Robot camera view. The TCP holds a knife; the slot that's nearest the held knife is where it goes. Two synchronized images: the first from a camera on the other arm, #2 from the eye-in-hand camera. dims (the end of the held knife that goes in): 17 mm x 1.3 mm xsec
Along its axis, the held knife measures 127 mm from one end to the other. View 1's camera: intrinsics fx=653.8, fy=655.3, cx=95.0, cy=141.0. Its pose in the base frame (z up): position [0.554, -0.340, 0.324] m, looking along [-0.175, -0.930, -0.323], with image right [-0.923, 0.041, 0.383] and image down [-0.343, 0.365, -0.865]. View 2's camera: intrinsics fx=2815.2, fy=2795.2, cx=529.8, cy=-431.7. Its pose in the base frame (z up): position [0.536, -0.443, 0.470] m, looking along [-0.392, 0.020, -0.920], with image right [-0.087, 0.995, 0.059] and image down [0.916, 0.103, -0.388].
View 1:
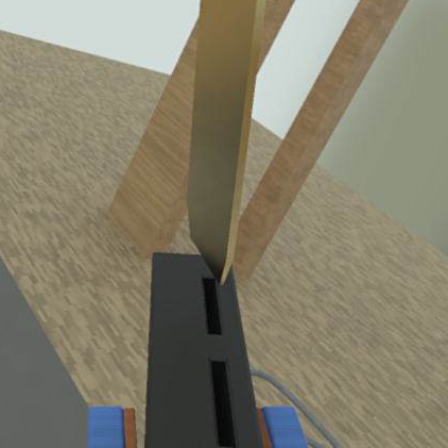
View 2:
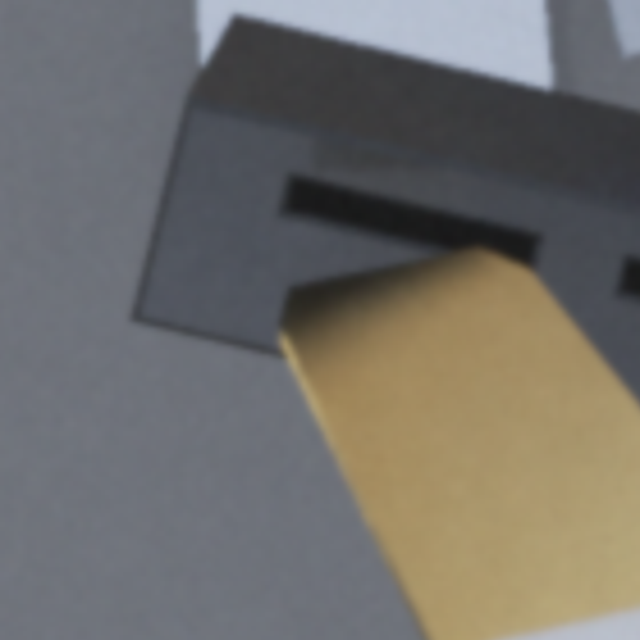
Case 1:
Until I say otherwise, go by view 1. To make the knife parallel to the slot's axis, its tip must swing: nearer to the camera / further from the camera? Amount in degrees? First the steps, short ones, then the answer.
If it were straight, the knife would be seen about 59° from end-on
It's seen about 46° from end-on
Its tail end leans 59 - 46 = 13° nearer to the camera, so its tip points further from the camera
Answer: Nearer, 13°
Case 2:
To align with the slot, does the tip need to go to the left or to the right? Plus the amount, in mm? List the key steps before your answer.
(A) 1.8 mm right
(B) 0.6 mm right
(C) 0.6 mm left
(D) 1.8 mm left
Tip at (205, 259), slot at (211, 302)
Gap along the axis ≈ 8.5 mm
Pushed straight in, it lands at (202, 298)
Its miss has a component of 9.4 px to the left
Scale that way ≈ 5.35 px/mm
Offset = 9.4 / 5.35 = 1.8 mm
Answer: A
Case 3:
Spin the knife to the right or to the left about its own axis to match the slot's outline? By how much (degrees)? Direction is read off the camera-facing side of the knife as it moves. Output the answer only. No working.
Left, 22°
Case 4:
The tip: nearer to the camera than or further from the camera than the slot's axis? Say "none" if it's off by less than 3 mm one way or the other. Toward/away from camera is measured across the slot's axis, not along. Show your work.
View 1: tip at (205, 259), slot at (211, 302)
View 2: tip at (384, 271), slot at (411, 225)
Let g be the gap along the axis, d the offset away from view 1's camera, and s the offset to the right in view 1
s ≈ -1.8 mm
In view 1 it looks 7.6 mm out along the axis: 0.82 g + 0.57 d = 7.6
In view 2 it looks -1.5 mm across the axis (right is positive): -0.97 d + 0.26 s = -1.5
Solving: g = 8.5 mm, d = 1.1 mm
Answer: none
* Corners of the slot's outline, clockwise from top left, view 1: (202, 275), (215, 276), (222, 333), (208, 332)
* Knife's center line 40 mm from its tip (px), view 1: (223, 69)
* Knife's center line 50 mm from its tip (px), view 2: (566, 558)
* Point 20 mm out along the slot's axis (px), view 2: (405, 293)
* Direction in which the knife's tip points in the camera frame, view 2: [-0.24, -0.05, 0.97]
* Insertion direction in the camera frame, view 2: [-0.02, 0.01, 1.00]
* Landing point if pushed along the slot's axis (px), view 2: (388, 243)
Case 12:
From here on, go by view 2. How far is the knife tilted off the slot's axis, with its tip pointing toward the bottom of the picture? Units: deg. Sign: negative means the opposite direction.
-4
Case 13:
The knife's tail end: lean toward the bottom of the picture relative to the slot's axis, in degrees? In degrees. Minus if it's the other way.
4
